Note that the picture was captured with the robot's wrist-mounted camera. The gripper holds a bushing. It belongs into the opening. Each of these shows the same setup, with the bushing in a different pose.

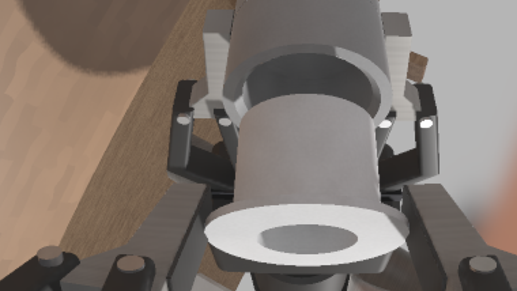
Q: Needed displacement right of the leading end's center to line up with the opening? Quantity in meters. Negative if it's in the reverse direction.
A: 0.000
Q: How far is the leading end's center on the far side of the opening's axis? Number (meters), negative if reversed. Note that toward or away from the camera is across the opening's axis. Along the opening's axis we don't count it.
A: 0.000
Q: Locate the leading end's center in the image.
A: [307, 131]
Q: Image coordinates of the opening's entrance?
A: [307, 103]
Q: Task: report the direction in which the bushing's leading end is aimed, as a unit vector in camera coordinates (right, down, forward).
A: [-0.01, -0.78, 0.63]

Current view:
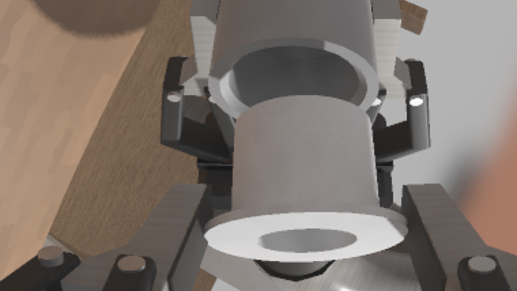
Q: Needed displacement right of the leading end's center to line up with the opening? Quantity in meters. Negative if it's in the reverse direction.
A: -0.003
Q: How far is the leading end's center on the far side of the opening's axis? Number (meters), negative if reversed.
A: 0.000
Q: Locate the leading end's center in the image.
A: [303, 129]
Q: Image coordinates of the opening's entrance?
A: [293, 91]
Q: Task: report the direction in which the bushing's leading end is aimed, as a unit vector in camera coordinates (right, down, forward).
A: [-0.04, -0.81, 0.58]

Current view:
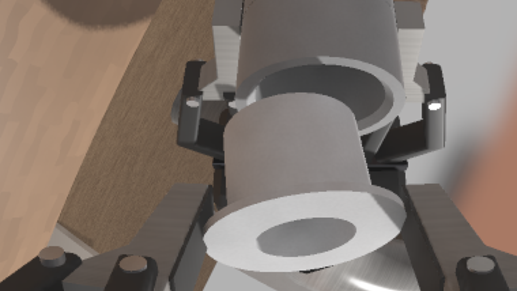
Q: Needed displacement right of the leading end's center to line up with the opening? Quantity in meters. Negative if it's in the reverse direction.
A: 0.008
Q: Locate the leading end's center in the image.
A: [290, 134]
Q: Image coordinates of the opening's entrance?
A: [320, 105]
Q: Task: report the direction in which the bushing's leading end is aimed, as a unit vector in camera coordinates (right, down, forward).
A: [-0.15, -0.72, 0.68]

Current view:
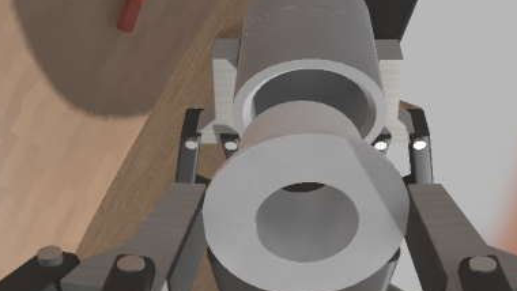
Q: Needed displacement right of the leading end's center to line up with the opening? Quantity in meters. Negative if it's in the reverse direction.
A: 0.003
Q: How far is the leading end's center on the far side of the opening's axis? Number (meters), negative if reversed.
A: 0.000
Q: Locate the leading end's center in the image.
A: [300, 158]
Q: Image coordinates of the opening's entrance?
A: [309, 118]
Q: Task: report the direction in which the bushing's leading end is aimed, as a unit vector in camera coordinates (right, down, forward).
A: [-0.07, -0.33, 0.94]

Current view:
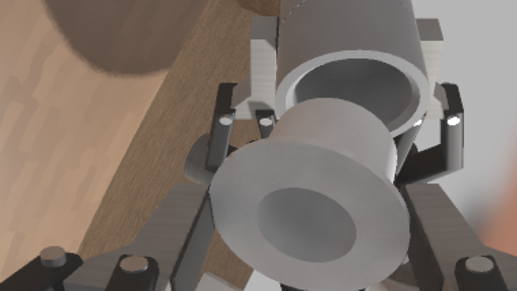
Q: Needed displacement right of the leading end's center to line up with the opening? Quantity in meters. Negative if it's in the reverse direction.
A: 0.006
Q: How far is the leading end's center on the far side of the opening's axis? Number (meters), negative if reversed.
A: -0.001
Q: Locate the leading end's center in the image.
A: [333, 153]
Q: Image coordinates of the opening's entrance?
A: [353, 104]
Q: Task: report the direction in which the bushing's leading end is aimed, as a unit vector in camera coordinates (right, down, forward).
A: [0.25, -0.41, 0.88]

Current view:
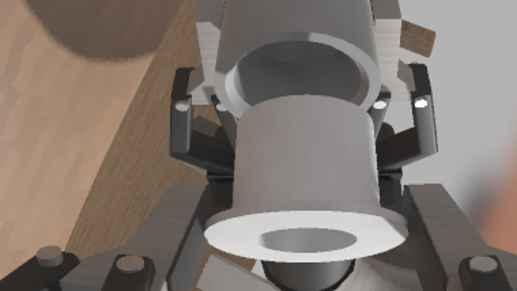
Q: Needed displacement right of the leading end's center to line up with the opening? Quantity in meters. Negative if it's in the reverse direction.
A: -0.002
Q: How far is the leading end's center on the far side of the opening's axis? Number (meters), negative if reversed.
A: -0.001
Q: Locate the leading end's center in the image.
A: [305, 130]
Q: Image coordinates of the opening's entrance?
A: [297, 89]
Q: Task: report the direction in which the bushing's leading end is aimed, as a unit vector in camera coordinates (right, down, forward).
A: [-0.02, -0.81, 0.59]

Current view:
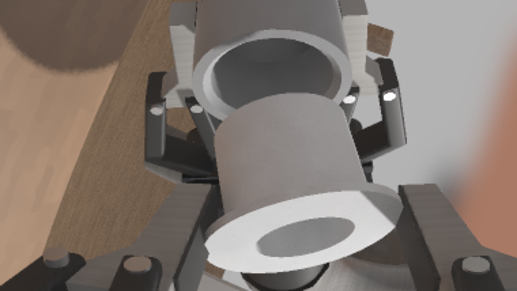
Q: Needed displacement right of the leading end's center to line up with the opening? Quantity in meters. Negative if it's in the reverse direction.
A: -0.001
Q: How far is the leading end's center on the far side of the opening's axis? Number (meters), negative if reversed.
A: -0.002
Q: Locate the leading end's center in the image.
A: [280, 134]
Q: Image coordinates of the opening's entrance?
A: [272, 85]
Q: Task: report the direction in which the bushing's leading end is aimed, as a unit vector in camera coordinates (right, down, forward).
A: [-0.23, -0.73, 0.64]

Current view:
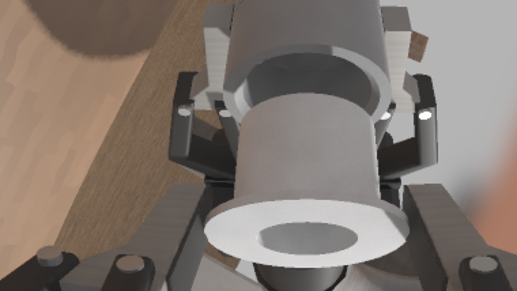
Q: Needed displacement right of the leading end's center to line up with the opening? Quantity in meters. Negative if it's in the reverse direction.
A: 0.000
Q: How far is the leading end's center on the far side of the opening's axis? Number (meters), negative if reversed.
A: 0.000
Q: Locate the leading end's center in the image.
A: [307, 132]
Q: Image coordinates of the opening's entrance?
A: [307, 100]
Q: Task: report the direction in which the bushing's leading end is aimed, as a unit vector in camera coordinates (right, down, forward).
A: [0.00, -0.76, 0.65]
